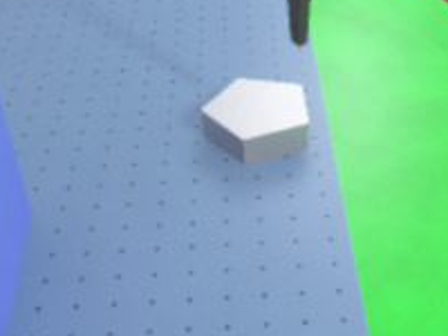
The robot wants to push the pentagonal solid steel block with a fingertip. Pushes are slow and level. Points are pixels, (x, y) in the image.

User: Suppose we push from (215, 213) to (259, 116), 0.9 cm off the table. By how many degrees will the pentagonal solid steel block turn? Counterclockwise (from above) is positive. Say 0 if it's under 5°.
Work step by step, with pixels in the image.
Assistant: In the image, it goes mostly up.
The center of mass is at (259, 119).
The push's line passes through the center of mass.
Pushing up, through the center of mass, slides it with almost no turn.
Answer: 0
